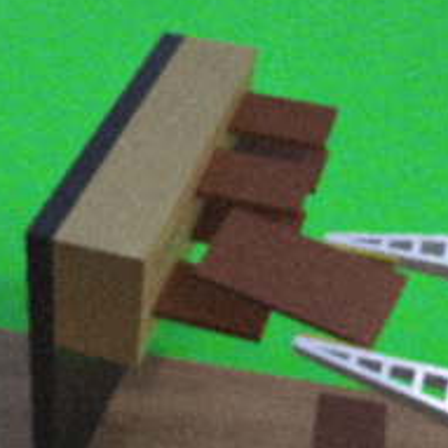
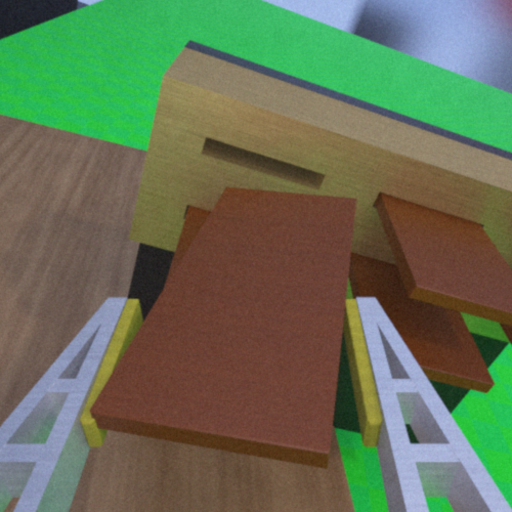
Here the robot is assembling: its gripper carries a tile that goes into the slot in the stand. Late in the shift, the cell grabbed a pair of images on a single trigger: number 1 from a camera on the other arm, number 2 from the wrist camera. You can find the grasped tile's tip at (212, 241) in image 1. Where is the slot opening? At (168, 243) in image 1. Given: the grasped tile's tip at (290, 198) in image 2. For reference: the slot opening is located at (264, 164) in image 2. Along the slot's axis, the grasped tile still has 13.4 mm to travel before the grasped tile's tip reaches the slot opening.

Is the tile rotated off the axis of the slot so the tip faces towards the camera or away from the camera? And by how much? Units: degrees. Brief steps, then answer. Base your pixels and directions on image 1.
If it were straight, the tile would be seen about 81° from end-on
It's seen about 75° from end-on
Its back end leans 81 - 75 = 6° towards the camera, so its tip points away from the camera
Final answer: Away, 6 degrees
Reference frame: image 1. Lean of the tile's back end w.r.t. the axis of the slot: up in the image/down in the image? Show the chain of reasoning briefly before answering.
Tip at (212, 241)
50 mm back along its center line: (353, 299)
If it were straight, that would be at (363, 275)
The difference has a component of 25.0 px down in the image
At about 3.15 px/mm, that's 25.0 / 3.15 = 7.9 mm
Its back end leans asin(7.9 / 50) = 9° that way, so its tip points up in the image
Final answer: Down
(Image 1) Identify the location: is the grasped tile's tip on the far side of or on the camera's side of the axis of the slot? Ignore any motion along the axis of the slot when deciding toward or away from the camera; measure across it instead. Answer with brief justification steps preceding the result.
Image 1: tip at (212, 241), slot at (168, 243)
Image 2: tip at (290, 198), slot at (264, 164)
Let g be the gap along the axis, d the offset away from image 1's camera, and s the offset downward in image 1
s ≈ -3.7 mm
In image 1 it looks 14.2 mm out along the axis: 0.98 g + 0.19 d = 14.2
In image 2 it looks 7.4 mm out along the axis: 0.41 g + 0.73 d + 0.54 s = 7.4
Solving: g = 13.5 mm, d = 5.3 mm
Final answer: Far side
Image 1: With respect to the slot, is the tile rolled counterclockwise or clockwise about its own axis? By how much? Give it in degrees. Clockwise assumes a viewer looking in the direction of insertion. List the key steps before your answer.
Across its tip, its midline runs from (191, 274) to (232, 209)
Matched to the slot, that would run from (192, 264) to (231, 219)
So it's rolled about 19° counterclockwise
Final answer: Counterclockwise, 19 degrees
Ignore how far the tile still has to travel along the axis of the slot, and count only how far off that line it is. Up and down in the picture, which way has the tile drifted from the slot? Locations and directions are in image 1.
Up
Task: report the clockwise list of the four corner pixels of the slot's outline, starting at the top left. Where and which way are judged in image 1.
(182, 212), (181, 222), (154, 275), (155, 264)
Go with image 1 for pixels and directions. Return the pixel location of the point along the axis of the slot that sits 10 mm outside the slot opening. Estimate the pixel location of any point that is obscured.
(197, 249)
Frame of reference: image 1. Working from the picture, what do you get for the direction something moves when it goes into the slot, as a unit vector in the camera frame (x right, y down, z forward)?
[-0.93, -0.25, 0.27]
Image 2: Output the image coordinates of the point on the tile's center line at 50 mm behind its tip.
(232, 363)
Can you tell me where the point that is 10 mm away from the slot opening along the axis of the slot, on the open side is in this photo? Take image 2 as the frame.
(263, 182)
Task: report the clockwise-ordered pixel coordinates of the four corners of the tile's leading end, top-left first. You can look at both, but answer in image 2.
(226, 186), (356, 198), (355, 211), (227, 199)
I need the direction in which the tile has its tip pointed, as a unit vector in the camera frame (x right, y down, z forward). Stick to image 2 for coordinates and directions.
[0.19, -0.53, 0.83]
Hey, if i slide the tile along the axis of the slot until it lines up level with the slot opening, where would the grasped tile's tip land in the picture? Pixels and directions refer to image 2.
(288, 173)
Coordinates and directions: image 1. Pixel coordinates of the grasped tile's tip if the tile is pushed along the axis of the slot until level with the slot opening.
(174, 232)
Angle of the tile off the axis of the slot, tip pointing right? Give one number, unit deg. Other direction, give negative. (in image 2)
11
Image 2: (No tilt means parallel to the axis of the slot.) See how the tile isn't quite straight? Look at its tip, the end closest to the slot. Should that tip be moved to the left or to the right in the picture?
Left
